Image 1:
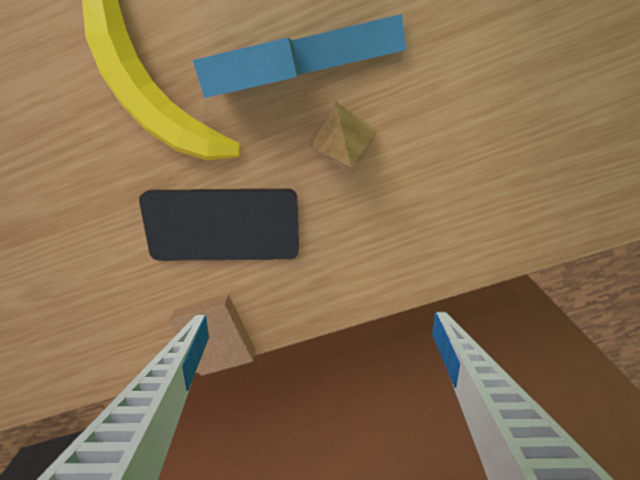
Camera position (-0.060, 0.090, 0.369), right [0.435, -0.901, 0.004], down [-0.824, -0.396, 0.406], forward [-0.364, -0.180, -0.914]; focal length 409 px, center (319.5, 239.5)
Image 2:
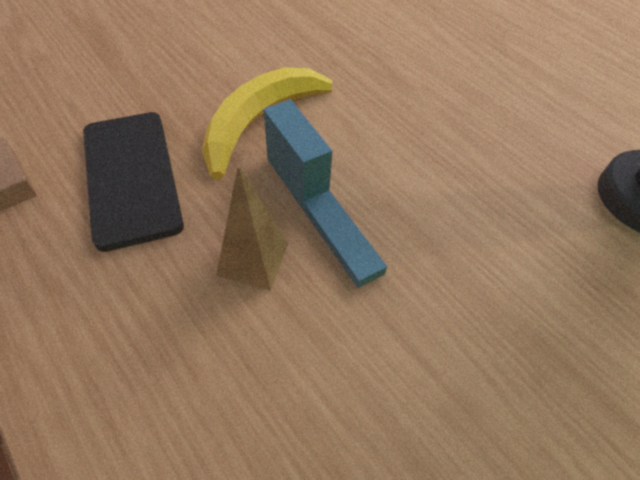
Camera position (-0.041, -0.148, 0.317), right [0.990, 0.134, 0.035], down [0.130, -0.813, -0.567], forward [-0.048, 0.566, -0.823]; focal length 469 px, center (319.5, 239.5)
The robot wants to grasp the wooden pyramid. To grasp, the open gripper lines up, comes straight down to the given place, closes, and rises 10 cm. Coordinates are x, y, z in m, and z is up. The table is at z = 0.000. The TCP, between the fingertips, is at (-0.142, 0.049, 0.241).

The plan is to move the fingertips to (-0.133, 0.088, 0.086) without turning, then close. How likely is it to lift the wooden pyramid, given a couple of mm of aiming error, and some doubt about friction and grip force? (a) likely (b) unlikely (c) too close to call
b
